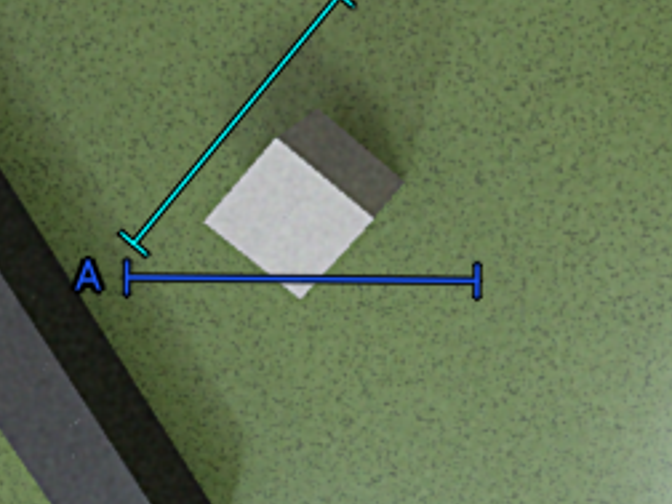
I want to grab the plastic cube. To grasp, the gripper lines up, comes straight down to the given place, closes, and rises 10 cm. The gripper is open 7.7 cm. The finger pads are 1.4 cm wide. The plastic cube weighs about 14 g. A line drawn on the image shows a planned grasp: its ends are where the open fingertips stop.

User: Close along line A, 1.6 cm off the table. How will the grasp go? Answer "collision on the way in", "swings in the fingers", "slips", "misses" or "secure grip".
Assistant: slips
